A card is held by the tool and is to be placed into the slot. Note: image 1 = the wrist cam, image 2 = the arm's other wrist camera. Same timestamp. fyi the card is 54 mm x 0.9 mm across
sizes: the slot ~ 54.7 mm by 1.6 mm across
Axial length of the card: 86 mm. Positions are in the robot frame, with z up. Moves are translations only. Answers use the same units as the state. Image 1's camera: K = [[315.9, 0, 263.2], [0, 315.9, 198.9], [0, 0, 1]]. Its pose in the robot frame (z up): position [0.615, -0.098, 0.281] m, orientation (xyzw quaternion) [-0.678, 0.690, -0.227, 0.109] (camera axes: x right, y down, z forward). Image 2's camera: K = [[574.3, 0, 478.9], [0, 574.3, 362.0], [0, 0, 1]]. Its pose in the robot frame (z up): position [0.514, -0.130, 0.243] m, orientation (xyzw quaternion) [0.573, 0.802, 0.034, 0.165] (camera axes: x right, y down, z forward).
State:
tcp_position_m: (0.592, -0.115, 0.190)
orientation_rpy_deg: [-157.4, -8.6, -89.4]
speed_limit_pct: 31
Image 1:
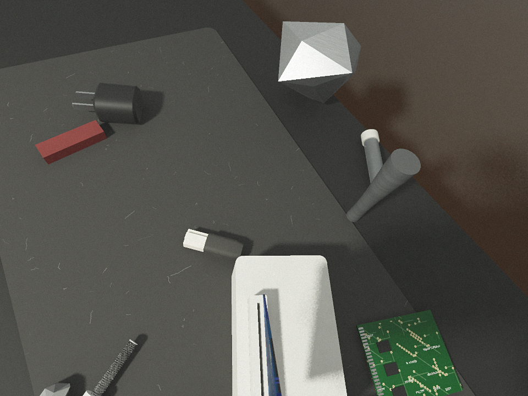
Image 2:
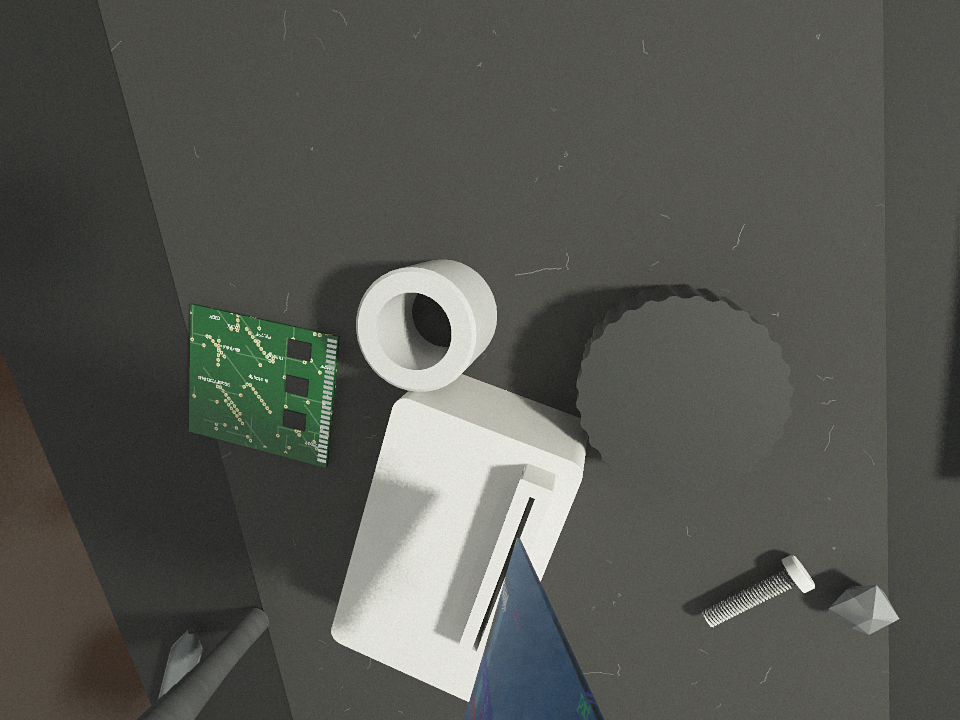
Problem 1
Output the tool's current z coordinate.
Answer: 0.190
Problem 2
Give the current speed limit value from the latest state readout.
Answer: 31%
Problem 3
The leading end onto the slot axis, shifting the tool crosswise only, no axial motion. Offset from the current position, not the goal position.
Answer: (0.000, -0.001, 0.000)
